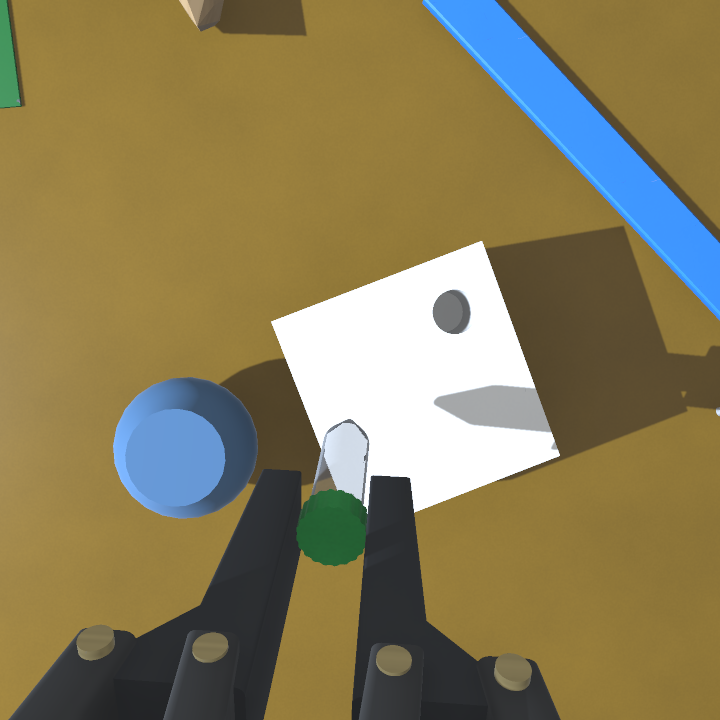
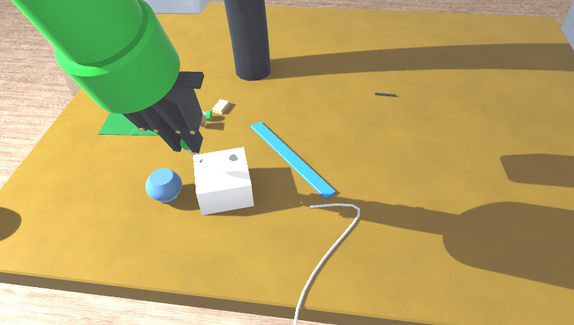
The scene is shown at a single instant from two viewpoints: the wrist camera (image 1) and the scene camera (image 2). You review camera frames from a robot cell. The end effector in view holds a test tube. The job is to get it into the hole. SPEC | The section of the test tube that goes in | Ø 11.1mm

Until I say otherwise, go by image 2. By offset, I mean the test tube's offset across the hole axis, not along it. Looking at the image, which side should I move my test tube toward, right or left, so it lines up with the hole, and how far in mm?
Right, 38.6 mm

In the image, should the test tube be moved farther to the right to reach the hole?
Yes

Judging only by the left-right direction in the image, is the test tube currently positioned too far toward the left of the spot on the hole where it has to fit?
Yes

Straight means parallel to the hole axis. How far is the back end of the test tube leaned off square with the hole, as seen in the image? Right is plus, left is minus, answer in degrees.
-12°

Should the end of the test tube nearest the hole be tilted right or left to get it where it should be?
left

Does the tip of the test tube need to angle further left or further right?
Further left

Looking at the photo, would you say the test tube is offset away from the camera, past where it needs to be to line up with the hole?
No

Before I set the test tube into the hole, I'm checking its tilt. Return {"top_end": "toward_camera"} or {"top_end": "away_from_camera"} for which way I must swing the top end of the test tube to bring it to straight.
{"top_end": "away_from_camera"}
